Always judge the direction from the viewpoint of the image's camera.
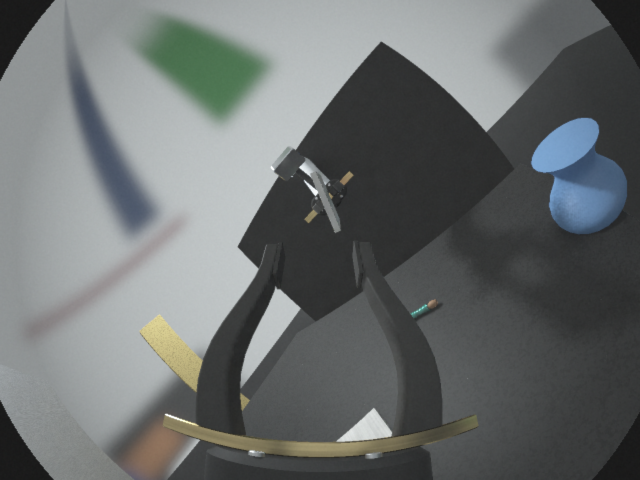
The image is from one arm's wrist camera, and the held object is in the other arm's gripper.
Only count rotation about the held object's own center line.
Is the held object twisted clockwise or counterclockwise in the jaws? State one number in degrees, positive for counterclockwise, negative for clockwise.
-24.0
